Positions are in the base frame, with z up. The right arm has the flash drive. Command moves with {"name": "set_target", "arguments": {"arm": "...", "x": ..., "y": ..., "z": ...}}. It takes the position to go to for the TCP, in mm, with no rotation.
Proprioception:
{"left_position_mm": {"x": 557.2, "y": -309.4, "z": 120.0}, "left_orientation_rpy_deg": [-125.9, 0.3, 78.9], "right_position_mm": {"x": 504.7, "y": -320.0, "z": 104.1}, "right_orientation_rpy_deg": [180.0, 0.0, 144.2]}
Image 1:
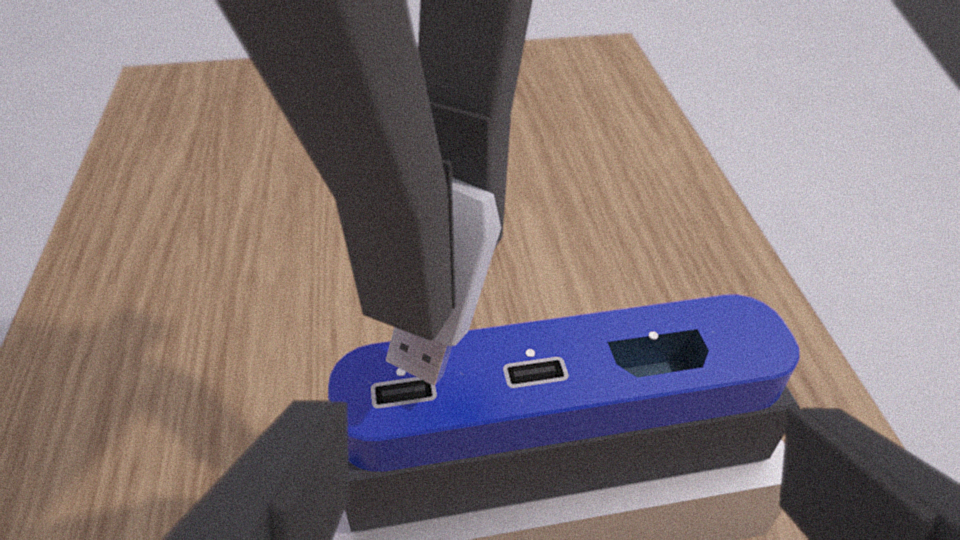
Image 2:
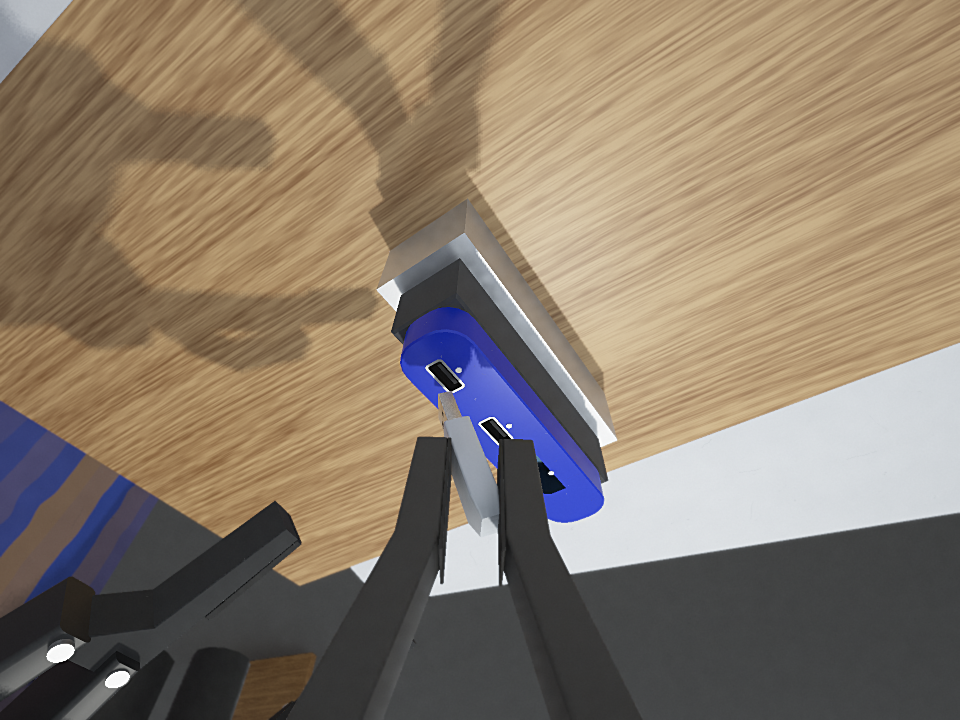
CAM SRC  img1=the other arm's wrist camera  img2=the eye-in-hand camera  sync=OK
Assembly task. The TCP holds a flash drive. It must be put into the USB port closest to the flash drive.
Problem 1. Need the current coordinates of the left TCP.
{"x": 557.2, "y": -309.4, "z": 120.0}
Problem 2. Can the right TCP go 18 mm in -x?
{"name": "set_target", "arguments": {"arm": "right", "x": 486.7, "y": -320.0, "z": 104.1}}
